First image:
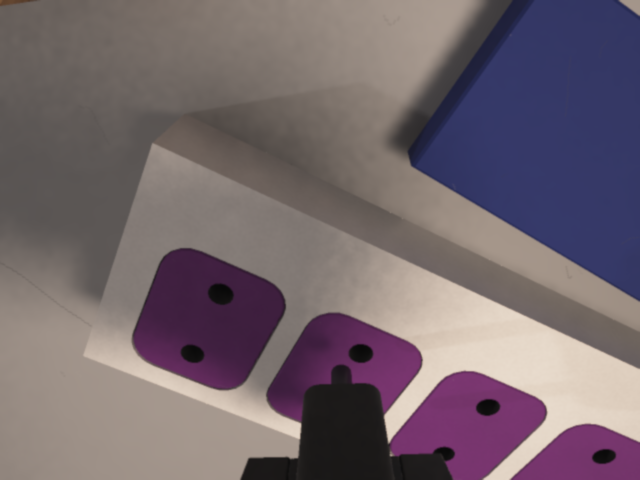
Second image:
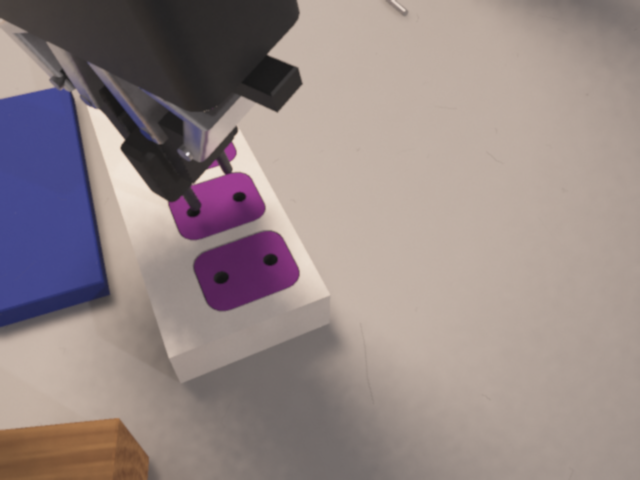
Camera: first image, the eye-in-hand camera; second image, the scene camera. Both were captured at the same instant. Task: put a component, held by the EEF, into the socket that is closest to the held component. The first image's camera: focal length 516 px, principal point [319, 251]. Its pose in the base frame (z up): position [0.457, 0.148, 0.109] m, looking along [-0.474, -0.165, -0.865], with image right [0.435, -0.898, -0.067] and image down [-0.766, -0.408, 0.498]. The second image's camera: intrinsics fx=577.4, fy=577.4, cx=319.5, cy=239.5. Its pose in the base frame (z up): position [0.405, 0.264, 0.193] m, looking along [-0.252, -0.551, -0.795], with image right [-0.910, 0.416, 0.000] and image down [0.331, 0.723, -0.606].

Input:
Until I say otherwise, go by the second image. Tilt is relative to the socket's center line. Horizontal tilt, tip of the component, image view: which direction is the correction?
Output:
Left
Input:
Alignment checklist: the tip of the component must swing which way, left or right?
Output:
left
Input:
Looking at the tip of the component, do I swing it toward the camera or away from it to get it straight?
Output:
Toward
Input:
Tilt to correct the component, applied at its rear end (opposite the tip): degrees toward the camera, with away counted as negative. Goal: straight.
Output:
-5°
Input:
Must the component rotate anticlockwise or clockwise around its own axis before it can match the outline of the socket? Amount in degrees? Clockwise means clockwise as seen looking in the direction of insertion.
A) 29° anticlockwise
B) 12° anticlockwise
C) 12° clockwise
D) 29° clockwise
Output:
D
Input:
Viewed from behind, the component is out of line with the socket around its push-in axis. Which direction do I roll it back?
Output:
Clockwise
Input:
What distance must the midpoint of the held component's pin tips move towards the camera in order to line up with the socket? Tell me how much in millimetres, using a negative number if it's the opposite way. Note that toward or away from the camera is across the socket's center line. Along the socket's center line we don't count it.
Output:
0
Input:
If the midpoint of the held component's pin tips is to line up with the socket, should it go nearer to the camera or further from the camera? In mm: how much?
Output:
0 mm
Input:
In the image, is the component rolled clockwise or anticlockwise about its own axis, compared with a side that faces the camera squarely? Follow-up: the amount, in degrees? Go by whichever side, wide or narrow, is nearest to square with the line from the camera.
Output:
25° anticlockwise
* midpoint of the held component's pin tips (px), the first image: [342, 410]
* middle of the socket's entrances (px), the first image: [341, 380]
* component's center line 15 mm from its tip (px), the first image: [344, 457]
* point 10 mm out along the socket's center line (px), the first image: [340, 413]
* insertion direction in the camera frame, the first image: [0.07, -0.50, 0.86]
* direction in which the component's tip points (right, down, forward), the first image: [0.02, -0.31, 0.95]
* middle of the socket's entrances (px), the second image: [216, 204]
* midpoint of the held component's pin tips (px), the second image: [212, 188]
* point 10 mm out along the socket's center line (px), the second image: [212, 187]
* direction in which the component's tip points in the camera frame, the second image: [0.17, 0.49, 0.86]
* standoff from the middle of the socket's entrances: 9 mm
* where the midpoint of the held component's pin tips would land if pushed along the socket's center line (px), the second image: [215, 203]
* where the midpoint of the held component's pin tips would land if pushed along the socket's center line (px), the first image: [343, 381]
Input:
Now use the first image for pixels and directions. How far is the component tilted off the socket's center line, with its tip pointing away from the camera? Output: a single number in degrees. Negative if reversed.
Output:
12
